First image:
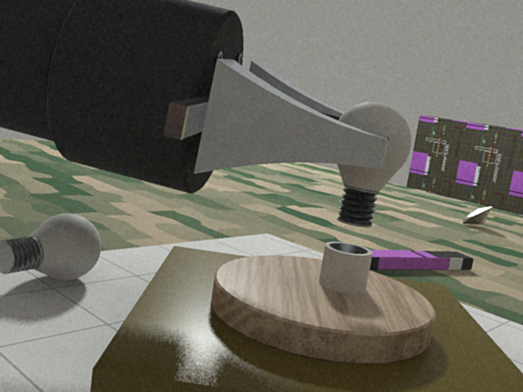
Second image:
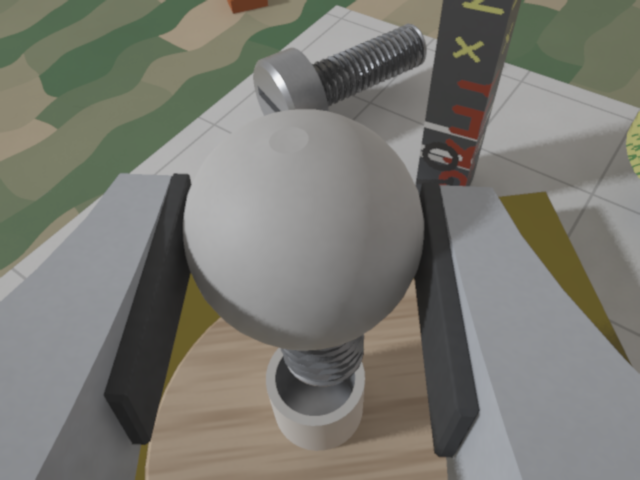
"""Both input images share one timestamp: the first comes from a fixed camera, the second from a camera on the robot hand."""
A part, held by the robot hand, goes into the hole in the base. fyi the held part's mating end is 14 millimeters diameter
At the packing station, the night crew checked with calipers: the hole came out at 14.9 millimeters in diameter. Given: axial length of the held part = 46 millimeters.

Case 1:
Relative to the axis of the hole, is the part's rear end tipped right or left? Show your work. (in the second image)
Lower end at (324, 350)
30 mm back along its center line: (305, 237)
If it were straight, that would be at (315, 244)
The difference has a component of 10.1 px left
At about 7.98 px/mm, that's 10.1 / 7.98 = 1.3 mm
Its rear end leans asin(1.3 / 30) = 2° that way, so its lower end points right
So: Left
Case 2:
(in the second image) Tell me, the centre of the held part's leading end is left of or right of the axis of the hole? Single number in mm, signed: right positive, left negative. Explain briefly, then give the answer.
Lower end at (324, 350), hole at (315, 376)
Gap along the axis ≈ 10.4 mm
Pushed straight in, it lands at (325, 374)
Its miss has a component of 10.9 px right
Scale that way ≈ 5.42 px/mm
Offset = 10.9 / 5.42 = 2.0 mm
So: +2.0
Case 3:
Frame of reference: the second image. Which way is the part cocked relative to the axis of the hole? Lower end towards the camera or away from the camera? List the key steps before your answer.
If it were straight, the part would be seen about 26° from end-on
It's seen about 28° from end-on
Its rear end leans 28 - 26 = 2° away from the camera, so its lower end points towards the camera
So: Towards
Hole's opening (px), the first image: (348, 248)
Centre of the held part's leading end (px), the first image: (353, 223)
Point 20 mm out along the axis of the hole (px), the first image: (357, 197)
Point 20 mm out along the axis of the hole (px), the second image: (309, 324)
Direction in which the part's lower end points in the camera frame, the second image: [0.10, 0.62, 0.78]
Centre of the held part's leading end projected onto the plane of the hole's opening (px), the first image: (349, 249)
